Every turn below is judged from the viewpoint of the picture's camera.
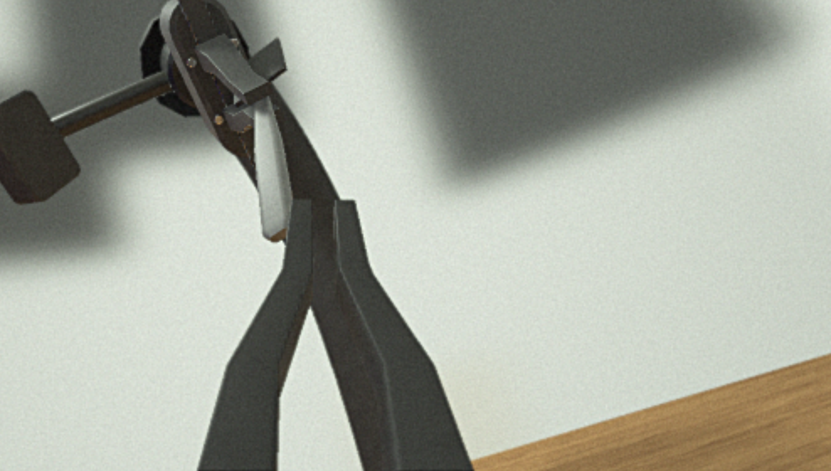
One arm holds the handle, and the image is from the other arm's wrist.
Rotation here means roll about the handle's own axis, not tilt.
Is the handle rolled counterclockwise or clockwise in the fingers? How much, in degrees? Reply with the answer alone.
17 degrees counterclockwise
